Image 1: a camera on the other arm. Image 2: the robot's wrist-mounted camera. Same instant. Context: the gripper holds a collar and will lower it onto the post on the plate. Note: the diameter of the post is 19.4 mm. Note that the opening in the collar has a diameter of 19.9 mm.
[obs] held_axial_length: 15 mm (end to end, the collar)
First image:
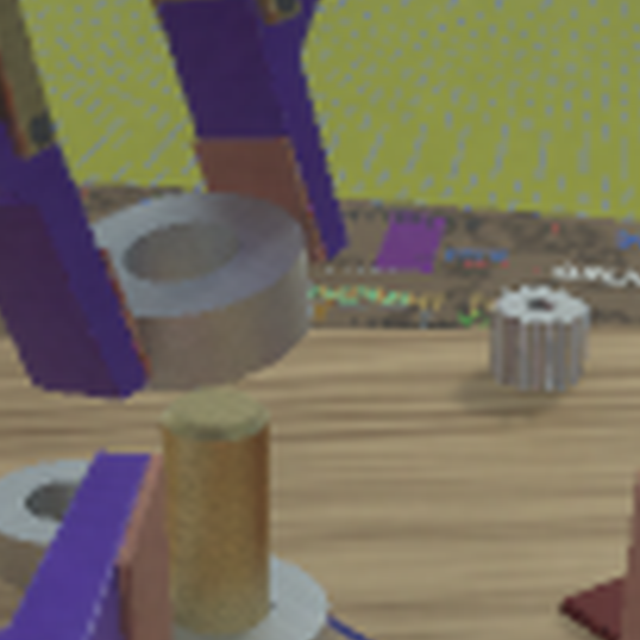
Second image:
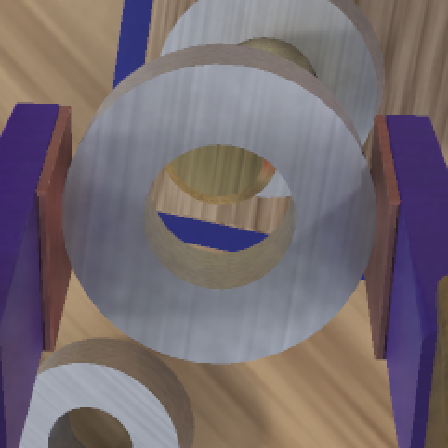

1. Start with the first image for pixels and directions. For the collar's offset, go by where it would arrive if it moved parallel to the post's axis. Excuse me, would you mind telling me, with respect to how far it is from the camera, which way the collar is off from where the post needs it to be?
Too near the camera
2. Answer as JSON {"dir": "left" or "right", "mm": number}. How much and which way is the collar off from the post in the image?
{"dir": "left", "mm": 4}
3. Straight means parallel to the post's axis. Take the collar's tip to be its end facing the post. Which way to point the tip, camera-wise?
Toward the camera.
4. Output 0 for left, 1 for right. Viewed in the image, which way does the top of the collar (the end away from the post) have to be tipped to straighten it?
1
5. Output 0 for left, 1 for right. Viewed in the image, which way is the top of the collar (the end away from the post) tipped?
0
